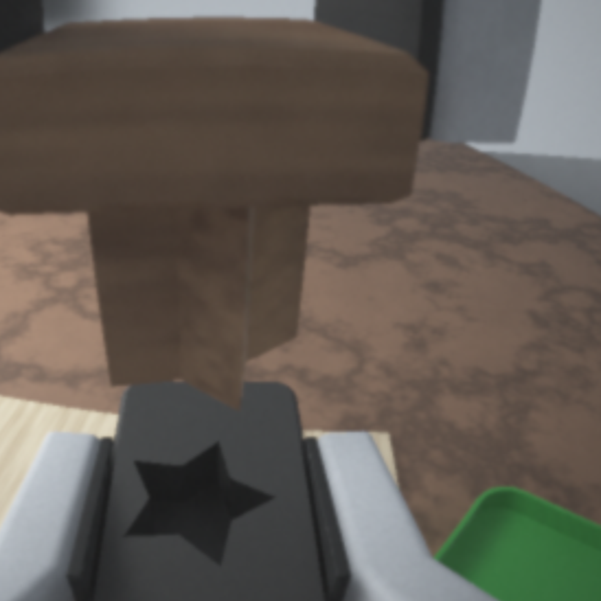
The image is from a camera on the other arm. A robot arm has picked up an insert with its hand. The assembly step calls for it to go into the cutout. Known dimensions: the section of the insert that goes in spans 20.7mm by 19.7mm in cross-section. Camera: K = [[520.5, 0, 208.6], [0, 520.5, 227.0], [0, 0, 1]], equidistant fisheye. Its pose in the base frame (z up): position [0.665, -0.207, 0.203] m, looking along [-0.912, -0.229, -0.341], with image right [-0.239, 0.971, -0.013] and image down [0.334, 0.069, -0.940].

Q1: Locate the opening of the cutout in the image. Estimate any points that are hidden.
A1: [194, 498]
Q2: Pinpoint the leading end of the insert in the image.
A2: [197, 342]
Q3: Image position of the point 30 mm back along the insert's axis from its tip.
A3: [193, 52]
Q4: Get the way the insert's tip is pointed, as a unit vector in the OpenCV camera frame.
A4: [0.00, 0.89, 0.46]
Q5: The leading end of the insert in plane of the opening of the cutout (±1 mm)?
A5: No
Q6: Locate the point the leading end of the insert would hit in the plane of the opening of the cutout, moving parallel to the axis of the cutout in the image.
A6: [200, 487]
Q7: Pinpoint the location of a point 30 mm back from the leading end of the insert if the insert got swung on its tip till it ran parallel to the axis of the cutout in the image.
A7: [193, 52]
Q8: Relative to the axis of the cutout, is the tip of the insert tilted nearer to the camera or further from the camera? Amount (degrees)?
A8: 0.0 degrees
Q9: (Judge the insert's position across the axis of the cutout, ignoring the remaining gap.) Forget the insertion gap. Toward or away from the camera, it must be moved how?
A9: Toward the camera
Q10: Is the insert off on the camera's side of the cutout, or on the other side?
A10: the other side
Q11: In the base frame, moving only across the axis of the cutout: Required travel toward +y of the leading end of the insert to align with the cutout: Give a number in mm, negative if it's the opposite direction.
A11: -0.3
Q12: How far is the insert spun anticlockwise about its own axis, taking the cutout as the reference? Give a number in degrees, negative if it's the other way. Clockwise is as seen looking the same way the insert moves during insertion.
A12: 4.1
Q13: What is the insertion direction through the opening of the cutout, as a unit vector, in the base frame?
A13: [-0.12, -0.04, -0.99]
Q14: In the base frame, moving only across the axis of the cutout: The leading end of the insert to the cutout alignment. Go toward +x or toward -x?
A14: +x
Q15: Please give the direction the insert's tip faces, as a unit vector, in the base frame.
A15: [-0.12, -0.04, -0.99]
